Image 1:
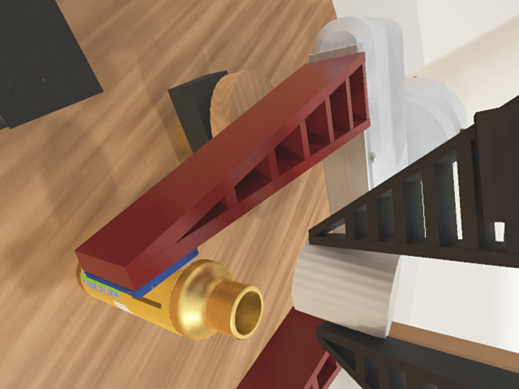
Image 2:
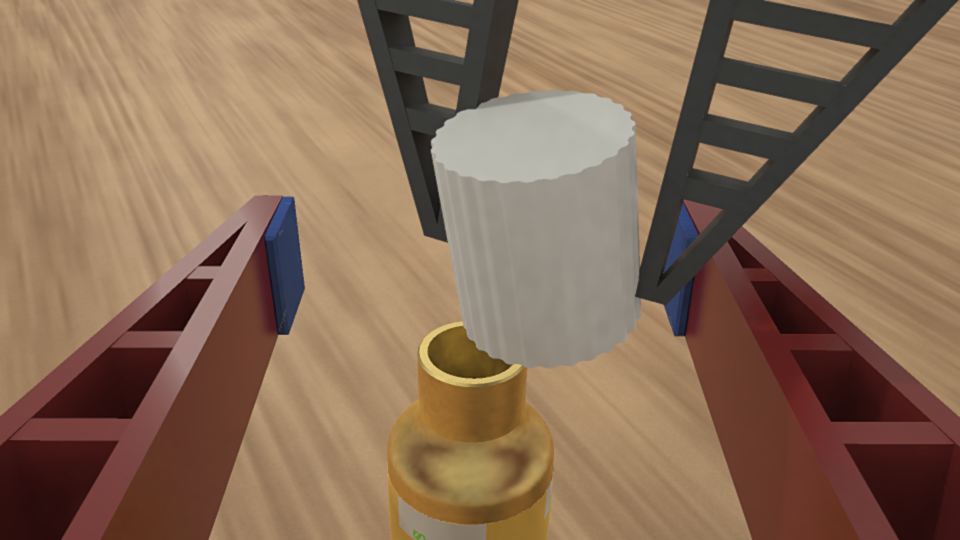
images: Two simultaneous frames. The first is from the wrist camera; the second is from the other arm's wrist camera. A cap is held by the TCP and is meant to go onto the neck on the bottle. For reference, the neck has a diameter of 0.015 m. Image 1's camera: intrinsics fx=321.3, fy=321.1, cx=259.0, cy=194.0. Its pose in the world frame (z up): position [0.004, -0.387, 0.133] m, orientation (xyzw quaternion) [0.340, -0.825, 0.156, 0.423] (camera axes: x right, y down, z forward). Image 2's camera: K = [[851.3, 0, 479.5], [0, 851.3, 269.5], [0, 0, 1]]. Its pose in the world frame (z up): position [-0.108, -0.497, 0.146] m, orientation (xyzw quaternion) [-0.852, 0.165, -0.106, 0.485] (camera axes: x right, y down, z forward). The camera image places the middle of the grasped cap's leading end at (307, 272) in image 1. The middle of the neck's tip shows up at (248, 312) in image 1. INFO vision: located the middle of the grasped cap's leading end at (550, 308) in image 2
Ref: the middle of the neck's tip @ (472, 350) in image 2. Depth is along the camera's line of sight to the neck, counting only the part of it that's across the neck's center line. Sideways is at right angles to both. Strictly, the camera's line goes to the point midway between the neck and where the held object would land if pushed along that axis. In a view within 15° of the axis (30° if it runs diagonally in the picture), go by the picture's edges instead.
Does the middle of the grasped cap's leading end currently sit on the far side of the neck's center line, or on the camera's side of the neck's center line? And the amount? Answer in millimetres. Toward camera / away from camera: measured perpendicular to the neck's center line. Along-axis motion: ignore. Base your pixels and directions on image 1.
2.0 mm to the far side
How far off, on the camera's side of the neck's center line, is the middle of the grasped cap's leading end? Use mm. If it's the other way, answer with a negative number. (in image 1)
-2.0
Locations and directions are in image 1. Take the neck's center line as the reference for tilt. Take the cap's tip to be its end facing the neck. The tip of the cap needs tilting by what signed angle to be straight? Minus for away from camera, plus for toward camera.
-9.1°
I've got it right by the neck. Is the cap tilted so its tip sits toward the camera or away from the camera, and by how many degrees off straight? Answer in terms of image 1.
Tip toward the camera, 9.1°
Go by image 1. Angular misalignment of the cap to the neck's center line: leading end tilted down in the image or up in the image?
Up
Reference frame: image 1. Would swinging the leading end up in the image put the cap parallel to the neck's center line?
No
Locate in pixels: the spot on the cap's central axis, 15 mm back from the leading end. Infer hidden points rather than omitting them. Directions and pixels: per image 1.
(362, 288)
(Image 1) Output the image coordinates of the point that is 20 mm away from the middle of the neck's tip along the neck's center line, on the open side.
(312, 332)
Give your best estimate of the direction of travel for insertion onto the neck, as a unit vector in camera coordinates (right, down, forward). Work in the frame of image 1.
[-0.80, -0.03, 0.59]
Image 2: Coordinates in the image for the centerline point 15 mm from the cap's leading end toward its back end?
(538, 195)
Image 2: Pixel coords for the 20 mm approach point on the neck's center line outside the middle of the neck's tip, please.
(475, 218)
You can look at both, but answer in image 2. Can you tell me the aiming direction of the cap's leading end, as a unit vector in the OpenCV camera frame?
[0.13, 0.82, 0.56]
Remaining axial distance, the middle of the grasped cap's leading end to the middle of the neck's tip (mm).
14.4 mm
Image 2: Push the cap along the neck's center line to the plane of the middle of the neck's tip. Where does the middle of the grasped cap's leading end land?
(543, 407)
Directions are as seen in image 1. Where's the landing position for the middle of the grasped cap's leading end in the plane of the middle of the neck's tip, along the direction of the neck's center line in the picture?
(264, 264)
